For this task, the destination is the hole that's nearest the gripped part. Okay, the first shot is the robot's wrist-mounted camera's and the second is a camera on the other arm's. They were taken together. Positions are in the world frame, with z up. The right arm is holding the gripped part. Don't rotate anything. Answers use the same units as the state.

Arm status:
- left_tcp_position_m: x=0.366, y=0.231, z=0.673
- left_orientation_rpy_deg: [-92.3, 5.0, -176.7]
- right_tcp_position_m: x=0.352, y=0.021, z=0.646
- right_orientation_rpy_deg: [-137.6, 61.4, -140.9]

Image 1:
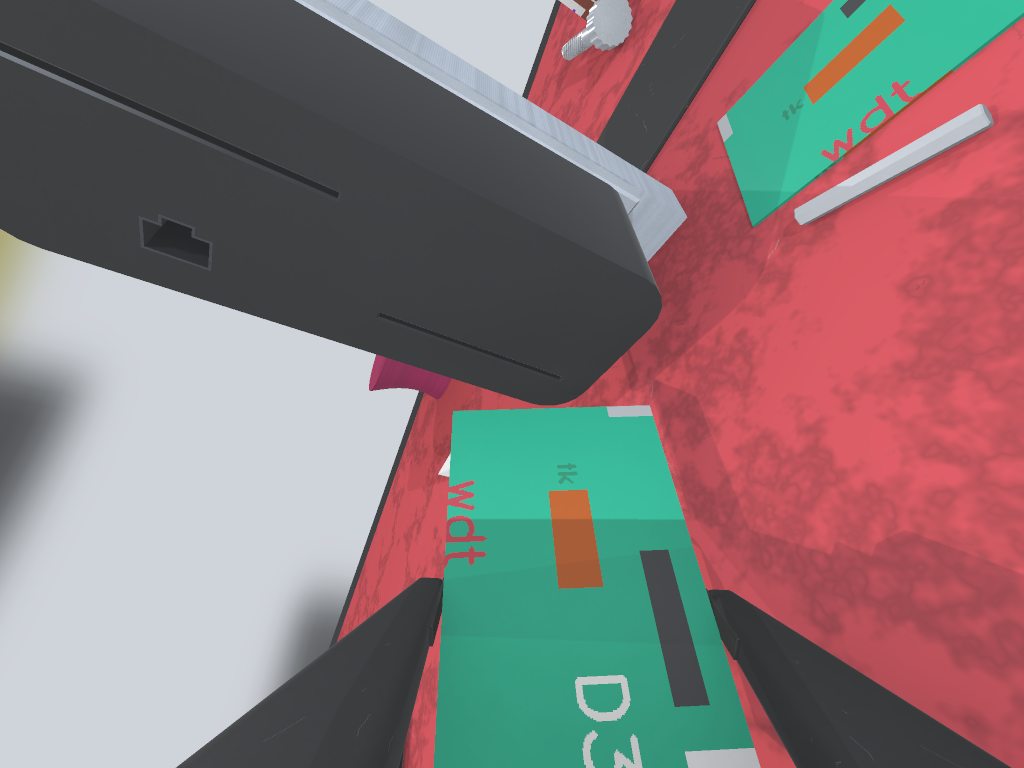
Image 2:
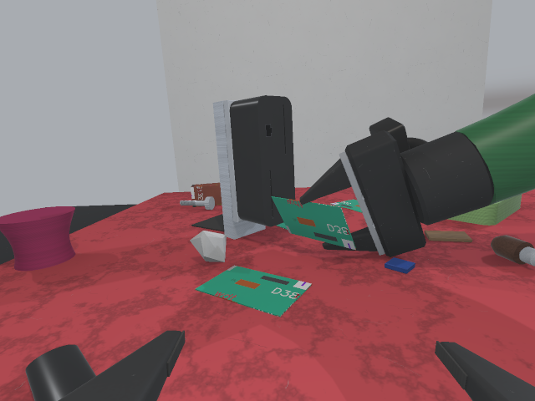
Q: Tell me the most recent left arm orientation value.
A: [-92.3, 5.0, -176.7]

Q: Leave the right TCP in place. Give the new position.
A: x=0.352, y=0.021, z=0.646
